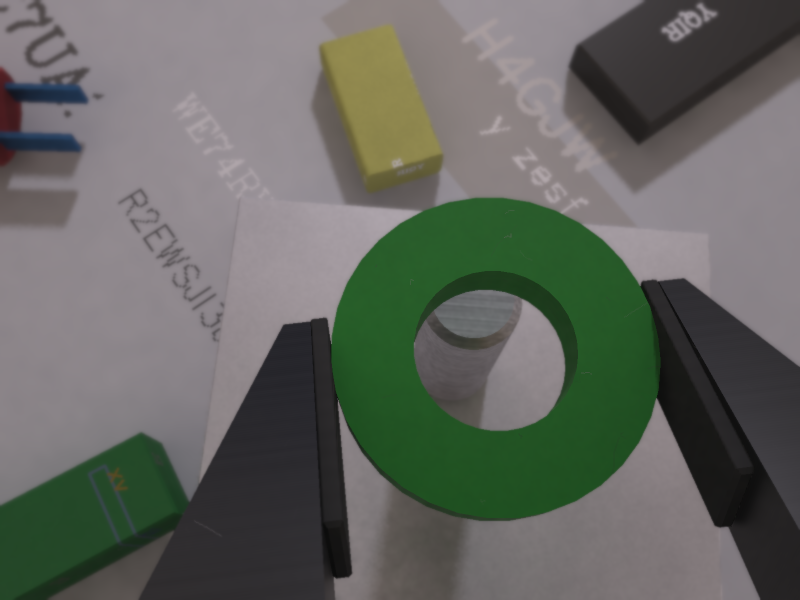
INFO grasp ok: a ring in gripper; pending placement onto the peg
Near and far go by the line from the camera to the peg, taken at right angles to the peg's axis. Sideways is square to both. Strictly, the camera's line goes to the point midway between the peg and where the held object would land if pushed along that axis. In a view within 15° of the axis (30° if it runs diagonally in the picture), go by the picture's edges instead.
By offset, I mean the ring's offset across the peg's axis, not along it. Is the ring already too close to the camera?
Yes
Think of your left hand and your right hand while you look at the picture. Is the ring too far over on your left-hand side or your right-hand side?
It's too far over on the right-hand side.
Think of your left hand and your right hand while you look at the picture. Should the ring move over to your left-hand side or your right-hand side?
It should move over to the left-hand side.
